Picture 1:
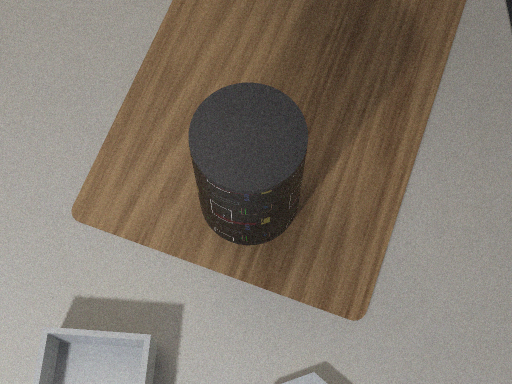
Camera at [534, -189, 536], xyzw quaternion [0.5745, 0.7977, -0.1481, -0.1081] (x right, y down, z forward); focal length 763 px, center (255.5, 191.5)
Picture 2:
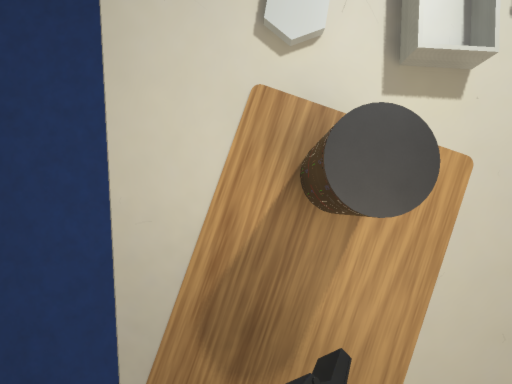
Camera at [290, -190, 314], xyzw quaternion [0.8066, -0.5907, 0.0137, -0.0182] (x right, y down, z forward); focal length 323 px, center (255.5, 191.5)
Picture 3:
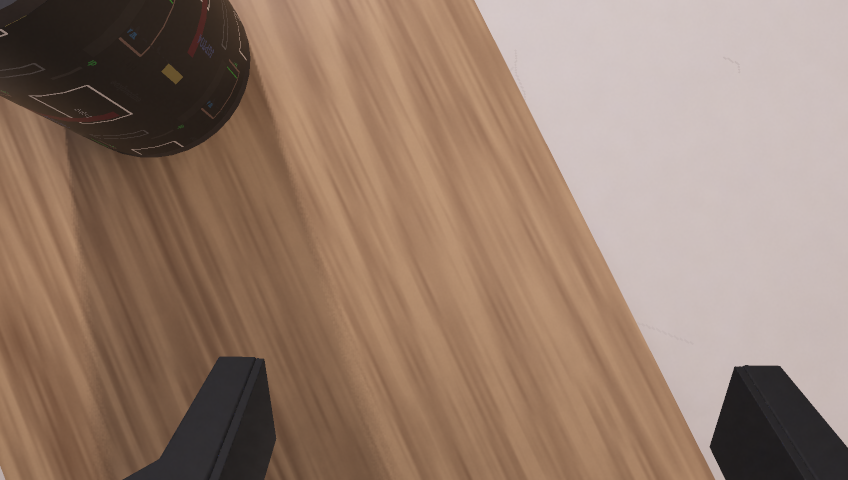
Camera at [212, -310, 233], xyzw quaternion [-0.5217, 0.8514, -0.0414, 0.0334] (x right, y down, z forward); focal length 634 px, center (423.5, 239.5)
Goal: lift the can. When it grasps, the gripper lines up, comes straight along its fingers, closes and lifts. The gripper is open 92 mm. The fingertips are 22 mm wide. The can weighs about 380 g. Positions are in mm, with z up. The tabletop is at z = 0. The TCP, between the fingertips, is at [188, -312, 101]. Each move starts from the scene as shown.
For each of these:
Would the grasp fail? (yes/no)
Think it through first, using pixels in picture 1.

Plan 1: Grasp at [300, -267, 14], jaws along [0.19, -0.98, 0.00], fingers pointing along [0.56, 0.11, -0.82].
Open fingertips: [195, 130] and [316, 144]
Their height above the table: 14 mm
Way in: clear.
The fingers overlap it by 4 mm from their tips.
They meet a corner or a slope.
That's too steep for friction to hold.
Answer: yes

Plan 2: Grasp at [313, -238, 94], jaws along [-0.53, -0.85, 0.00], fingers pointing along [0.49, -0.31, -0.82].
Open fingertips: [245, 66] and [337, 165]
Their height above the table: 94 mm
Way in: clear.
The fingers overlap it by 14 mm from their tips.
They meet a corner or a slope.
That's too steep for friction to hold.
Answer: yes

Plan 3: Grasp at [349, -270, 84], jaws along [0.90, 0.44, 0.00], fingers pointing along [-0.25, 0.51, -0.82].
Open fingertips: [218, 92] and [235, 221]
Their height above the table: 84 mm
Way in: clear.
The fingers overlap it by 34 mm from their tips.
Width at the pads: 72 mm
Once gripped, the pads press on it about 5° from head-on.
Weight: about 380 g
Center of mass: [248, 169]
The pads can hold that.
Answer: no
